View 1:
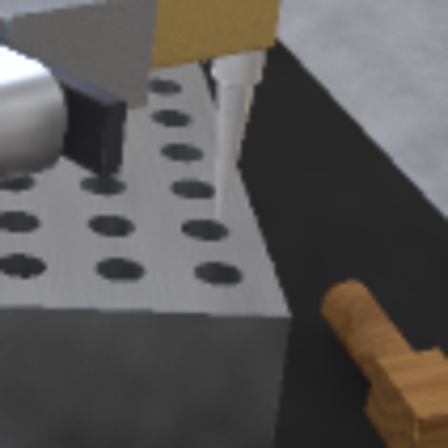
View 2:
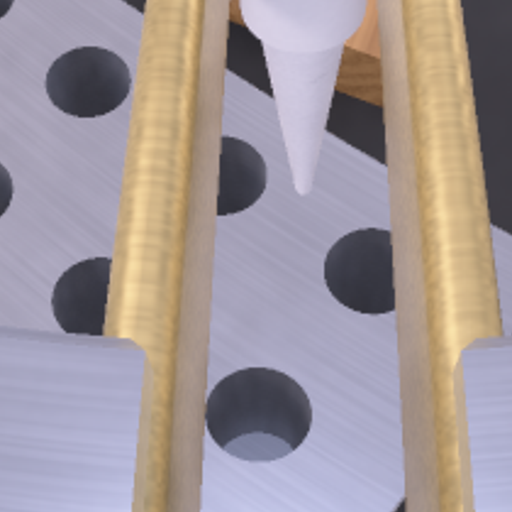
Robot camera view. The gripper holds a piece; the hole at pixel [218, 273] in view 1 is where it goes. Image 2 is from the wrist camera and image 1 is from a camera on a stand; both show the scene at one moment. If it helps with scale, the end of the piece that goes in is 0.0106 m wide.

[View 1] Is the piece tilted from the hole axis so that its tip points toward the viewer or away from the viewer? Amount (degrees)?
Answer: Toward, 3°

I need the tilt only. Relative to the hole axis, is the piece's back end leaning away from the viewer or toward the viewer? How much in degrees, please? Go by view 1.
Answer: Away, 3°

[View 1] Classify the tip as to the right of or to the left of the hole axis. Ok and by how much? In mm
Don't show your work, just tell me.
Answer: Left, 1.5 mm

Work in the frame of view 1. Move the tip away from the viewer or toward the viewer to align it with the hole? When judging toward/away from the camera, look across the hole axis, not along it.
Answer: Toward

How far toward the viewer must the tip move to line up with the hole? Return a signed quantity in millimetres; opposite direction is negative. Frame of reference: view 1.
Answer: +13.5
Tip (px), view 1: (219, 219)
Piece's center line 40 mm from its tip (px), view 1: (235, 87)
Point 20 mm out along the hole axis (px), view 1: (226, 209)
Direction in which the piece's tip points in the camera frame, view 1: [-0.09, 0.94, 0.32]
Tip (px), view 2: (303, 188)
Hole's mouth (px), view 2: (372, 270)
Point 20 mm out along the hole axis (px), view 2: (387, 214)
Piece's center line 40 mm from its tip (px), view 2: (303, 19)
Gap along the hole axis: 10.3 mm
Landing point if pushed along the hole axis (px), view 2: (300, 218)
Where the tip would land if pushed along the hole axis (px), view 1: (215, 252)

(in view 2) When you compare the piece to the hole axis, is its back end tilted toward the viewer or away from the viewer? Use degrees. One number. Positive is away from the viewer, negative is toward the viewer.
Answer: +1

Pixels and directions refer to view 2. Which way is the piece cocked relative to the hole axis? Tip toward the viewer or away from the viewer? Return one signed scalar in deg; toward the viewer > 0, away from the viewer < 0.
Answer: +1

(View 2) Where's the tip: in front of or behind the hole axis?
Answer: Behind

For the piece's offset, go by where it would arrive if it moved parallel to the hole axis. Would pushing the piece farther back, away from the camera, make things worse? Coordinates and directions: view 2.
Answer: Yes
